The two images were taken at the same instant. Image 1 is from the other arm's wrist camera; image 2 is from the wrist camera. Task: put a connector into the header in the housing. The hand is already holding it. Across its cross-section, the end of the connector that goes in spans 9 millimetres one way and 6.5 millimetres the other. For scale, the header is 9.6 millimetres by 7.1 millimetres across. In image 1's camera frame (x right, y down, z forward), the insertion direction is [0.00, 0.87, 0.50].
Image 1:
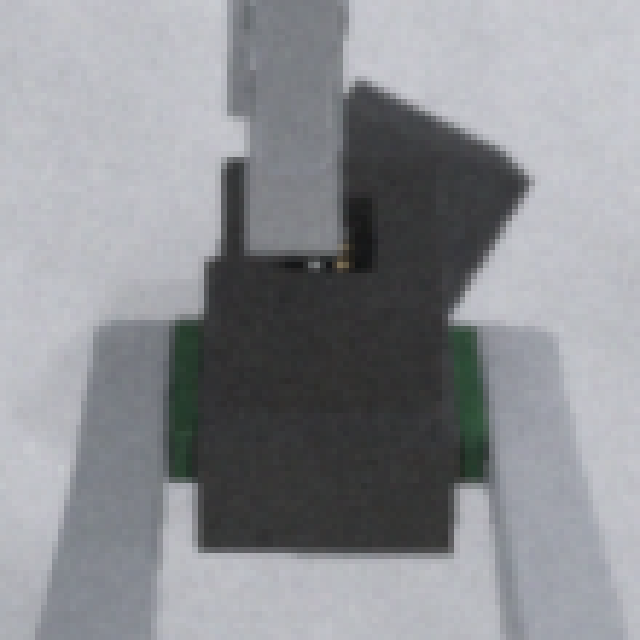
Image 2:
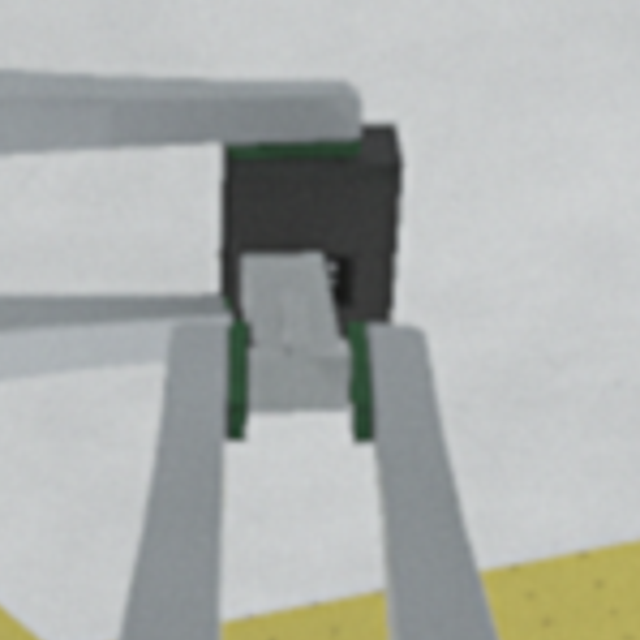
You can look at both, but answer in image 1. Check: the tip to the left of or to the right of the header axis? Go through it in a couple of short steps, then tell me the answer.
Tip at (291,221), header at (329,232)
Gap along the axis ≈ 4.1 mm
Pushed straight in, it lands at (291,265)
Its miss has a component of 37.6 px to the left
Scale that way ≈ 13.38 px/mm
Offset = 37.6 / 13.38 = 2.8 mm
=> left
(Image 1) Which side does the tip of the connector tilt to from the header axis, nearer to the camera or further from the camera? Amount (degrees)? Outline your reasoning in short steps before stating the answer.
If it were straight, the connector would be seen about 53° from end-on
It's seen about 56° from end-on
Its tail end leans 56 - 53 = 3° further from the camera, so its tip points nearer to the camera
=> nearer, 3°
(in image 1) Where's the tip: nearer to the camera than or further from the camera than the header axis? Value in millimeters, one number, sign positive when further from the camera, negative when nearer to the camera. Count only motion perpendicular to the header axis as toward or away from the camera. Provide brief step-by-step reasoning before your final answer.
Image 1: tip at (291,221), header at (329,232)
Image 2: tip at (282,278), header at (315,281)
Let g be the gap along the axis, d the offset away from image 1's camera, and s the offset to the right in image 1
s ≈ -2.8 mm
In image 1 it looks 0.7 mm out along the axis: 0.8 g + 0.61 d + 0.01 s = 0.7
In image 2 it looks -3.7 mm across the axis (right is positive): 0.99 d - 0.15 s = -3.7
Solving: g = 4.1 mm, d = -4.2 mm
=> -4.2
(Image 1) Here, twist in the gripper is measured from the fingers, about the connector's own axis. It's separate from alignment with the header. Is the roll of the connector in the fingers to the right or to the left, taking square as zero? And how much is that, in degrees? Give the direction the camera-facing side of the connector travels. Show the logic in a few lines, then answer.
Across its tip, its midline runs from (247,221) to (336,220)
Square in the fingers, that would run from (247,221) to (336,220)
So it's rolled about 0°
=> 0°
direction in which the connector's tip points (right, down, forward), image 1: [0.00, 0.89, 0.45]
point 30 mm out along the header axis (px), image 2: (331,437)
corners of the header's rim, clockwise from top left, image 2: (275,254), (357,255), (354,307), (273,305)
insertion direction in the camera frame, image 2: [0.00, -0.41, 0.91]
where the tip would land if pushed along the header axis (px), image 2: (280,259)
